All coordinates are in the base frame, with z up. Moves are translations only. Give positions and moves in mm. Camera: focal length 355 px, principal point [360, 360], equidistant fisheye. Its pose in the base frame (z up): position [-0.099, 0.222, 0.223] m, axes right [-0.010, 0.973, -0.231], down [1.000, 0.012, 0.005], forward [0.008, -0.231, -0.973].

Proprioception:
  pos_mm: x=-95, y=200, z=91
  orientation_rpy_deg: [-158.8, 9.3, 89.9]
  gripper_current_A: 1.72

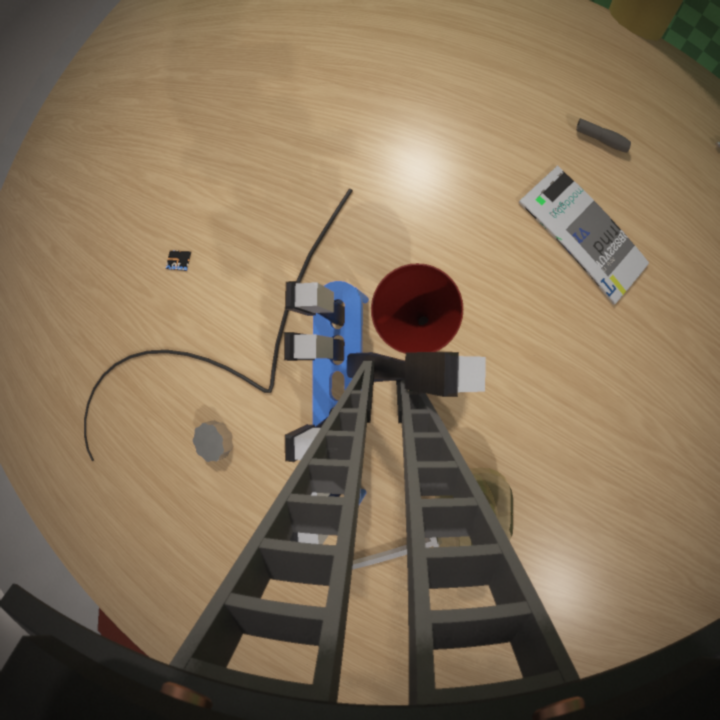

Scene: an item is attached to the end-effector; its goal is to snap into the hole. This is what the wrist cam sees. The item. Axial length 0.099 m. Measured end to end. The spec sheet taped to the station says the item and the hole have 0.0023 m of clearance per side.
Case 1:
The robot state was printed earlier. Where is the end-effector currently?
x=-95, y=200, z=91

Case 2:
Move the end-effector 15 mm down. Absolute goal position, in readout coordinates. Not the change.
x=-95, y=200, z=76

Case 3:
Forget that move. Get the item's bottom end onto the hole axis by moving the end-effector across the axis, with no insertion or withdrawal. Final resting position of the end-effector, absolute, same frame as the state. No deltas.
x=-83, y=189, z=91
